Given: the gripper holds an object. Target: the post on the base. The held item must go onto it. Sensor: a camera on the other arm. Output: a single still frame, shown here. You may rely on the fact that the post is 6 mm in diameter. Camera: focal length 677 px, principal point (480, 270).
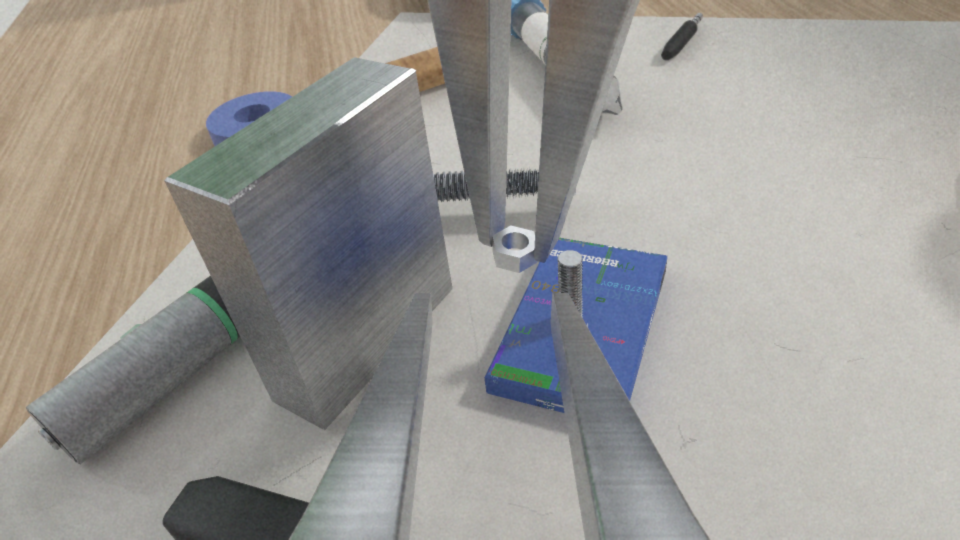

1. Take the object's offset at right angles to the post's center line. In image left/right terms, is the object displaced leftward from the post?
Yes

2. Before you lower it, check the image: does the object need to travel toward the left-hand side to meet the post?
No

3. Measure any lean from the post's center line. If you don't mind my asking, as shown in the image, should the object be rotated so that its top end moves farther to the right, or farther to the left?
Its top end should move 5.1° farther to the left.

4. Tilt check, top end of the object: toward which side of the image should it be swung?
Left

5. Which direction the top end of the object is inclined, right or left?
It is inclined to the right.

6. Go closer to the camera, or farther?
Farther.
